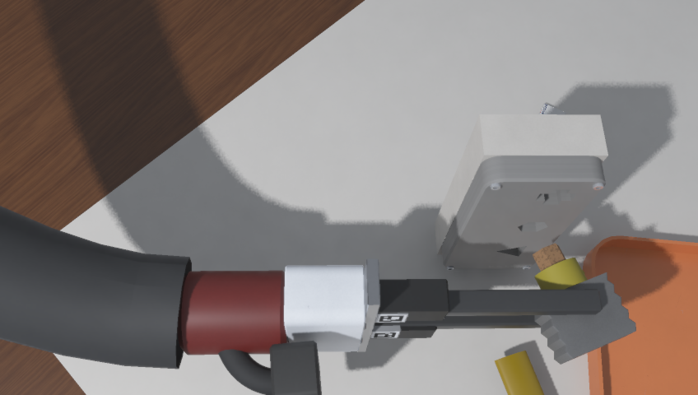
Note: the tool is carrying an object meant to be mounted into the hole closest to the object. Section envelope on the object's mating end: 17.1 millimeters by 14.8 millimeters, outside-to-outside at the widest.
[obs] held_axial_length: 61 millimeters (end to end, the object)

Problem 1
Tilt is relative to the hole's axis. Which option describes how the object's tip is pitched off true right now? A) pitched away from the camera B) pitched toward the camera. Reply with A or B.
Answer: B
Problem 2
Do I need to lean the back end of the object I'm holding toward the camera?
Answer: Yes.
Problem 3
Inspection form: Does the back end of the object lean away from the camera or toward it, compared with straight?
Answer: The back end leans 8.1° away from the camera.
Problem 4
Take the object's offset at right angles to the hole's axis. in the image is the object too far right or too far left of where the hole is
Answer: too far right
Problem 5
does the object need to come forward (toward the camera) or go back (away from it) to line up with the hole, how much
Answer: back, 4 mm
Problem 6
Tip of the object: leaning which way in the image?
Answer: Left
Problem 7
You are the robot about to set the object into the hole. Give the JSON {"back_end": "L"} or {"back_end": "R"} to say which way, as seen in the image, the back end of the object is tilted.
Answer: {"back_end": "R"}
